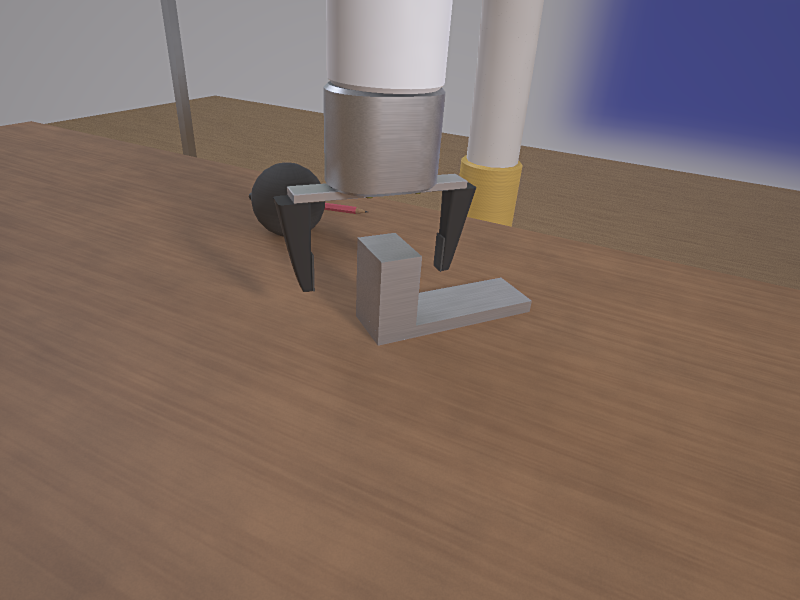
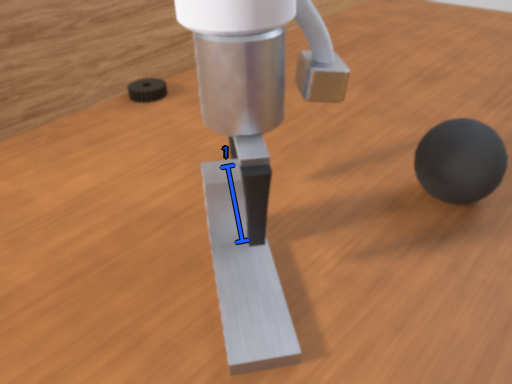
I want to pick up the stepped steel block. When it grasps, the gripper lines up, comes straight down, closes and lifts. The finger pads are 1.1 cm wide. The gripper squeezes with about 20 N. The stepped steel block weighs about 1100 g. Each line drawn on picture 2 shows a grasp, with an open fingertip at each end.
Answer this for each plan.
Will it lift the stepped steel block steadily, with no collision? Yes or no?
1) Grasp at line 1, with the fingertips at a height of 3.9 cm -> Yes
